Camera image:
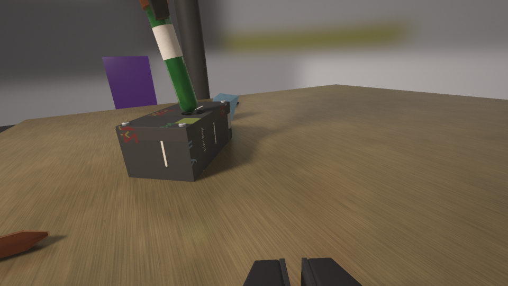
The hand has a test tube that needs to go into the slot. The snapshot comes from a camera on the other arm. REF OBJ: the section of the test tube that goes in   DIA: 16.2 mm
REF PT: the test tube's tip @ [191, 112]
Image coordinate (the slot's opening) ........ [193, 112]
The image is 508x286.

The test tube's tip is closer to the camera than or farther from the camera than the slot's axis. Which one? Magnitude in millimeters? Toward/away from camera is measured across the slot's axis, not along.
Unclear from this view: somewhere between 6.0 mm closer and 13.0 mm farther. A closer look or another angle would help.

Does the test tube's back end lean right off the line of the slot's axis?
No

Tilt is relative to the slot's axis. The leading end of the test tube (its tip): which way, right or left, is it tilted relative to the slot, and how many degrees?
Right, 10°

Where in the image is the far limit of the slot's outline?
[193, 110]

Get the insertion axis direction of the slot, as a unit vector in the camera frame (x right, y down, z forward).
[0.04, 0.93, 0.36]

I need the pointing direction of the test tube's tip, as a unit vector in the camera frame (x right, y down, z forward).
[0.22, 0.90, 0.37]

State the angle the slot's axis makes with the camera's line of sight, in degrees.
78°

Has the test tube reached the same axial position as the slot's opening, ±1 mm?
Yes

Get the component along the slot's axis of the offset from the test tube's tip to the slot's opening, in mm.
0.4 mm

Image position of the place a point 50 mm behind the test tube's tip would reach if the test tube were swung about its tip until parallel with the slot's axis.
[183, 54]

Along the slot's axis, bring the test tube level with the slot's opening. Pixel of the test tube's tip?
[191, 113]
